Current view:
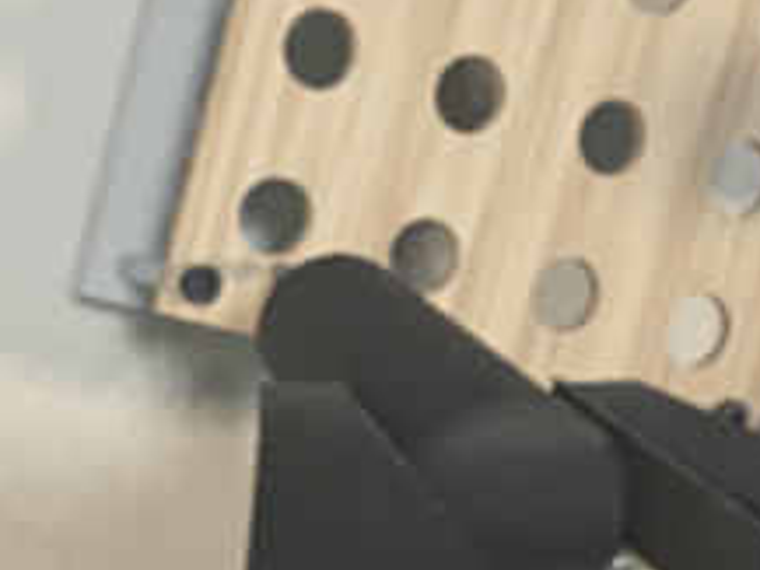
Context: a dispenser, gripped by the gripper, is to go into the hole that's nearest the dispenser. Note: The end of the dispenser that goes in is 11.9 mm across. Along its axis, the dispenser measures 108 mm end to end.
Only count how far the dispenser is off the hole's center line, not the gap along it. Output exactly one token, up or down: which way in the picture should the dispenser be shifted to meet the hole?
up
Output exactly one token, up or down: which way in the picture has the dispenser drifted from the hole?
down
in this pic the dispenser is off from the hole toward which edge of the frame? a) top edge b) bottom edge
b
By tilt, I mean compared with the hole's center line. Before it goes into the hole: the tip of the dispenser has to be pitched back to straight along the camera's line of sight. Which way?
Toward the lens
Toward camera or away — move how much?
1.0 mm toward the camera.
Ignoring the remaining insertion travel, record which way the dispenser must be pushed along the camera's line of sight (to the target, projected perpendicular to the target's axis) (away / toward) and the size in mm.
Toward, 1.0 mm
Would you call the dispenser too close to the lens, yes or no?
No
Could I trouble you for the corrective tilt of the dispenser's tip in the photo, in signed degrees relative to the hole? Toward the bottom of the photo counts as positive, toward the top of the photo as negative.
+8°
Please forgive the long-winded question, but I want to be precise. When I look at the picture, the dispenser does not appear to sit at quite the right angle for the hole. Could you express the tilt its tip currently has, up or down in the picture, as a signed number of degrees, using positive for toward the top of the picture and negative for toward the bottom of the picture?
+8°
